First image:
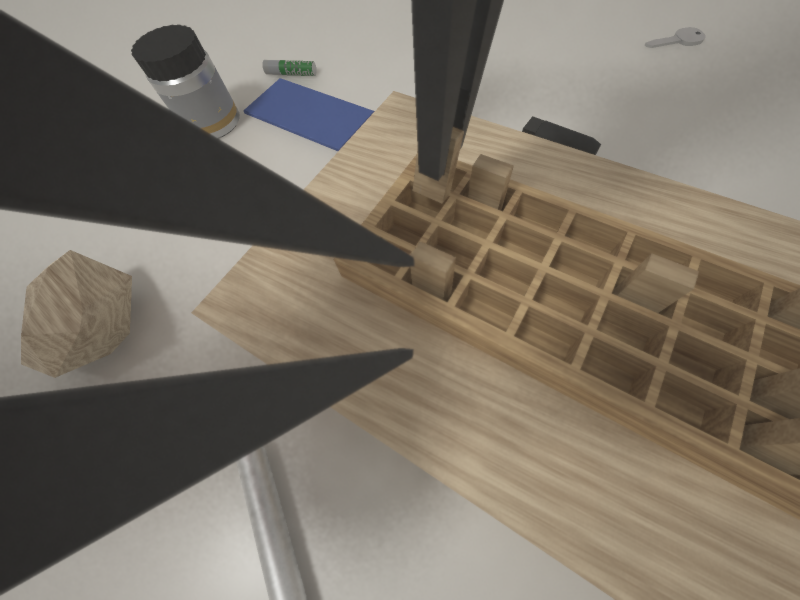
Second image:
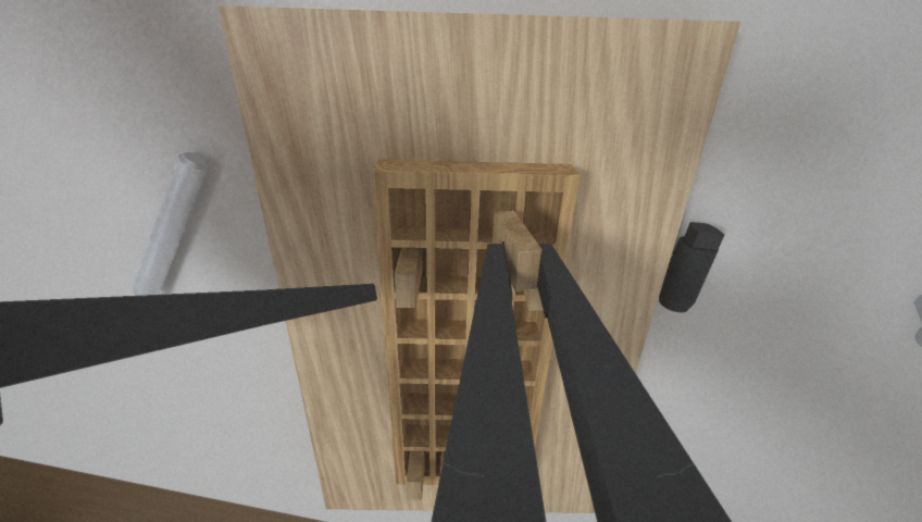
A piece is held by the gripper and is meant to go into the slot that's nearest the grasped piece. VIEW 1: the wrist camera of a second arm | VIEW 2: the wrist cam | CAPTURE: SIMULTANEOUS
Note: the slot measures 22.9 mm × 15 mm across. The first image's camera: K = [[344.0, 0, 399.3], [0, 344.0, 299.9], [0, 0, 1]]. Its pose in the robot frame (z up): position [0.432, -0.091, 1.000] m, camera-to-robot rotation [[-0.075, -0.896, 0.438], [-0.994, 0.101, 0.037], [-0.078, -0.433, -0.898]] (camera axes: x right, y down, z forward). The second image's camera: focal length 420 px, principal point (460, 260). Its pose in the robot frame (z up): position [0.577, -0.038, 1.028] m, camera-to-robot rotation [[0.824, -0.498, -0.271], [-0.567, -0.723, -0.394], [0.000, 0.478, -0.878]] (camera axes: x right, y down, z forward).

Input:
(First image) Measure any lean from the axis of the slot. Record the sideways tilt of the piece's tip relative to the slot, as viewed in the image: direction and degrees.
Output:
Left, 8°

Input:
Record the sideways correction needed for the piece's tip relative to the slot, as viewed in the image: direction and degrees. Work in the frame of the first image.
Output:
Right, 8°

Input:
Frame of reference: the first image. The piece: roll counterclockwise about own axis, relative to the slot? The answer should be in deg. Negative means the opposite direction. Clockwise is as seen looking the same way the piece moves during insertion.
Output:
1

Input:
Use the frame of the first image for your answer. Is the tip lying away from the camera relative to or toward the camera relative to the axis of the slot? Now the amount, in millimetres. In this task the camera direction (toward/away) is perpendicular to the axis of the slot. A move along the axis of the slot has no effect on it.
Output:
away, 0.2 mm

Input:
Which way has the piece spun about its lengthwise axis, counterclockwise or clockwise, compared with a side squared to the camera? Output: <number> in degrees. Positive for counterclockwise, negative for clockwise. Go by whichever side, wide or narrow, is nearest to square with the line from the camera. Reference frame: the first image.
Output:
-21

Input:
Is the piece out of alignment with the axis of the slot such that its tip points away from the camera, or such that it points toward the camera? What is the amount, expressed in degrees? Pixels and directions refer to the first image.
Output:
toward, 8°

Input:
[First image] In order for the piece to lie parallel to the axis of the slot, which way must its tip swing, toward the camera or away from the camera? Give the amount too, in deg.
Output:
away, 8°
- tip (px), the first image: (431, 193)
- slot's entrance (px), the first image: (422, 198)
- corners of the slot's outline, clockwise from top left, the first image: (410, 180), (450, 196), (435, 217), (394, 200)
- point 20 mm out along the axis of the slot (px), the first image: (421, 166)
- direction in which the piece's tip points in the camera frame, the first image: [-0.07, 0.56, 0.83]
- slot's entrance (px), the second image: (496, 217)
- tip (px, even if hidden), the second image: (502, 228)
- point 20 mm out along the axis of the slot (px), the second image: (500, 238)
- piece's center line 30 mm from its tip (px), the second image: (526, 267)
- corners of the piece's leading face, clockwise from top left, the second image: (494, 212), (512, 211), (510, 244), (493, 246)
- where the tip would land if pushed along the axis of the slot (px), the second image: (501, 225)
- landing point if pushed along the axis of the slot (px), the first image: (431, 197)
